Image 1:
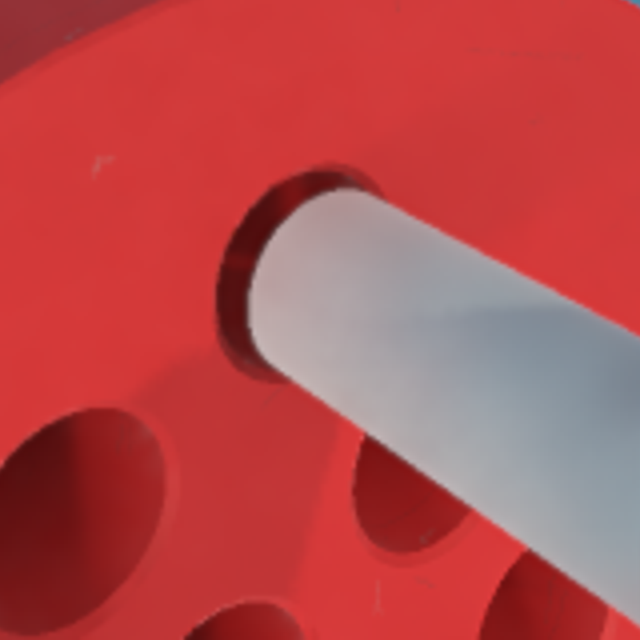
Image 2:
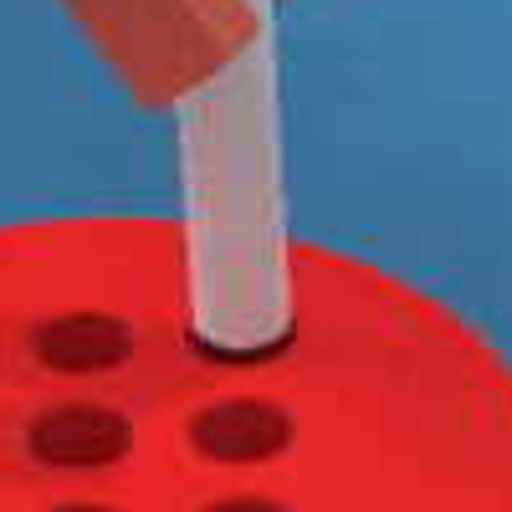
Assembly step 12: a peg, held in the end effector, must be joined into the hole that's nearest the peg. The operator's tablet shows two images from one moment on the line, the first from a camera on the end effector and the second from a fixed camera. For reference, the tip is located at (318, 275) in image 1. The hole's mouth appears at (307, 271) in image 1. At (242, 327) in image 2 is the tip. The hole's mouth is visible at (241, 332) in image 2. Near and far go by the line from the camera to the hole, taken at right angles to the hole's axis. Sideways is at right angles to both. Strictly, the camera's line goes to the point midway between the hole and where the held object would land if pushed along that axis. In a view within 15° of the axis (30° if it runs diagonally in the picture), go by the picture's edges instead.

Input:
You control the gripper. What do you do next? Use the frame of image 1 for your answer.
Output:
It's lined up and straight, so push it straight in.
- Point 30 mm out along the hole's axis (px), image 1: (488, 383)
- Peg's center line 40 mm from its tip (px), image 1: (575, 433)
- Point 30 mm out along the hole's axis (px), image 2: (231, 188)
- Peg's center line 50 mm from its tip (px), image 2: (225, 81)
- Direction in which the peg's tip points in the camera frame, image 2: [0.02, 0.68, 0.73]
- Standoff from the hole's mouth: 1.2 mm
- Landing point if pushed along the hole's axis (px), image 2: (243, 333)
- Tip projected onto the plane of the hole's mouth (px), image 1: (311, 271)
